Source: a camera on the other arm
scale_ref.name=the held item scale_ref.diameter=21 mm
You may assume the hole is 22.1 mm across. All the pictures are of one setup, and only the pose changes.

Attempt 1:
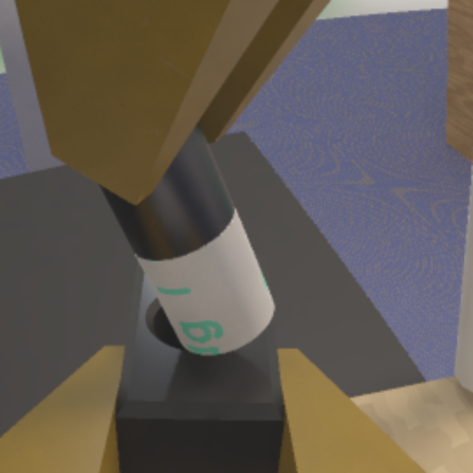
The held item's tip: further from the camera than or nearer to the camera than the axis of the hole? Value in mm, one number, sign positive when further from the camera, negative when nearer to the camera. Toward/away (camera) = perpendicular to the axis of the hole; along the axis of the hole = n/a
-9.4
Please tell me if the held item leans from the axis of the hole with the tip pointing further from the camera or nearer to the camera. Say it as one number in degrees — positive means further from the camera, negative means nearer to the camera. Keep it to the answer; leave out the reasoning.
2
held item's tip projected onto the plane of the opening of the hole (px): (225, 343)
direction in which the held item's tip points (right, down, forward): [0.38, 0.73, 0.57]

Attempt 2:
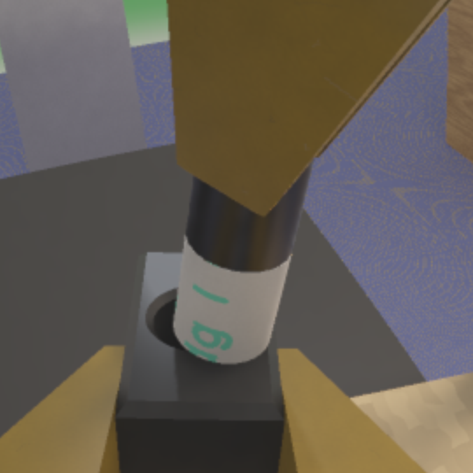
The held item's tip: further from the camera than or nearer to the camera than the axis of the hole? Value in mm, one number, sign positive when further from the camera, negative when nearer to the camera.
-6.6
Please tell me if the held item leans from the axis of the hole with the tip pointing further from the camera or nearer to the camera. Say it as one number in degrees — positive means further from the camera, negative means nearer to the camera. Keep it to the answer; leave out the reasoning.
5
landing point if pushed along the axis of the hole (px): (221, 335)
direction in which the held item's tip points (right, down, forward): [-0.09, 0.73, 0.68]

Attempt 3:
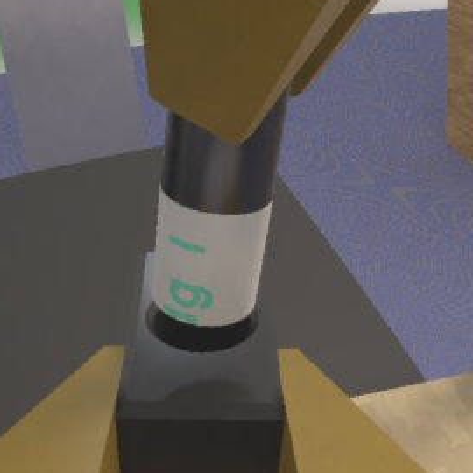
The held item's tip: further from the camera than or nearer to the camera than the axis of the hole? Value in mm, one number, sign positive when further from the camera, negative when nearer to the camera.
-9.4
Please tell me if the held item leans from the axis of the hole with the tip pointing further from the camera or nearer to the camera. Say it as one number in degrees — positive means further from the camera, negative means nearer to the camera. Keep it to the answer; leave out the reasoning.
-1
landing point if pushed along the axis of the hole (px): (202, 342)
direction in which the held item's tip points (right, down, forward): [-0.08, 0.80, 0.59]

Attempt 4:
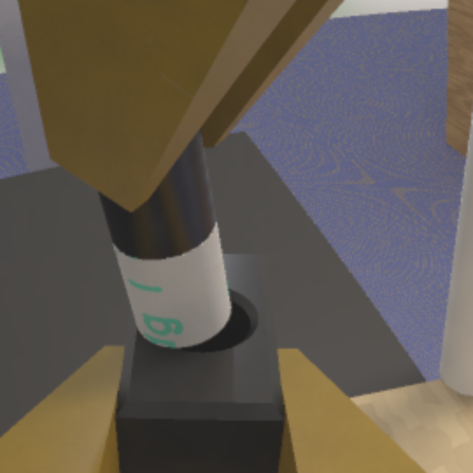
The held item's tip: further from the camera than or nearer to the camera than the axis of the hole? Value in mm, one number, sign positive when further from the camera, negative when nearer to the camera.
-2.6
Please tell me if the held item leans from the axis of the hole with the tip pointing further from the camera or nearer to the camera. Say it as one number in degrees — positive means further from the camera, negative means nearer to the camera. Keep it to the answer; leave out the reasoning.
8
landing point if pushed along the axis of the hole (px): (183, 323)
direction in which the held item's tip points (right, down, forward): [0.18, 0.70, 0.70]

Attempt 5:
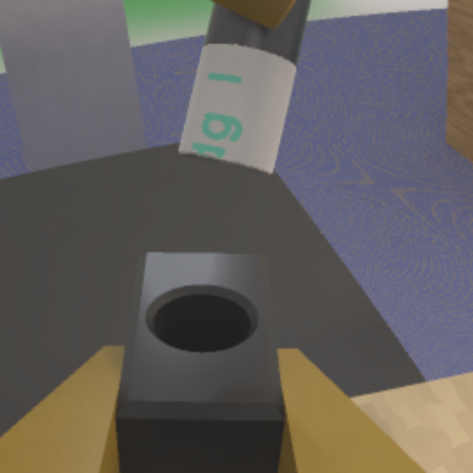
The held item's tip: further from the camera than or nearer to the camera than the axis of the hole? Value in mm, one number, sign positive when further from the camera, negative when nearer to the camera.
14.8
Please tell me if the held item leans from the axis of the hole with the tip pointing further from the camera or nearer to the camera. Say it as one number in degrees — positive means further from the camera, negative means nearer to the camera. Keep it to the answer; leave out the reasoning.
-29
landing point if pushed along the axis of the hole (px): (221, 279)
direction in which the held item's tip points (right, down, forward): [-0.22, 0.96, 0.16]

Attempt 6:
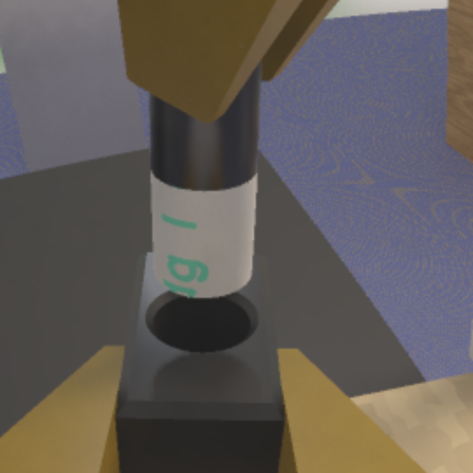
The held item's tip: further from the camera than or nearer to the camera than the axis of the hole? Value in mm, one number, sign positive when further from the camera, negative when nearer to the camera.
0.0
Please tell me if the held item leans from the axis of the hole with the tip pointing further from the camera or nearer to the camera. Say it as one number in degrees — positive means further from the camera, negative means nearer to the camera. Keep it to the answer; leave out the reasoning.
0
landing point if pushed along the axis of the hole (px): (202, 316)
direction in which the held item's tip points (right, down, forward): [0.01, 0.79, 0.61]

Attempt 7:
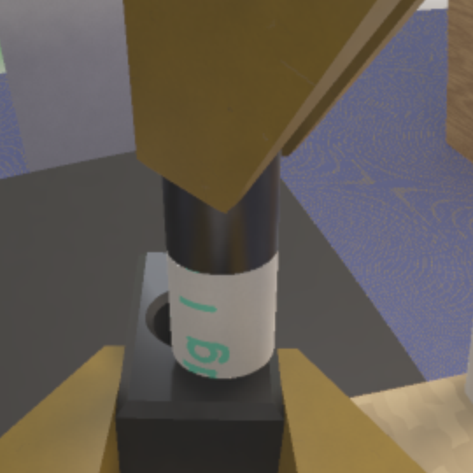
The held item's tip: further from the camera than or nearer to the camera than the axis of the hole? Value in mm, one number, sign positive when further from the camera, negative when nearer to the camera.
-13.8
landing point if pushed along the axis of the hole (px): (222, 356)
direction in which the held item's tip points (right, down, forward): [0.05, 0.79, 0.61]

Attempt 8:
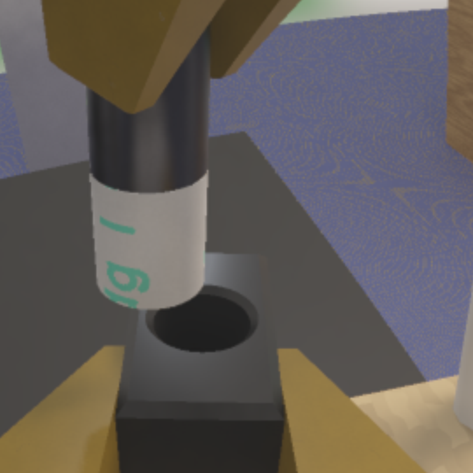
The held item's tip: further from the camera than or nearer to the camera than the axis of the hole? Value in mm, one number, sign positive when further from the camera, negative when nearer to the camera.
-11.7
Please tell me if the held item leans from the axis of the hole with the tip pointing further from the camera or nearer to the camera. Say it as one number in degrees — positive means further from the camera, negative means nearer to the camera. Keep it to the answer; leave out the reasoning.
1
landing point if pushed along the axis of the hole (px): (153, 350)
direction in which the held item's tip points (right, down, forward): [0.00, 0.79, 0.61]
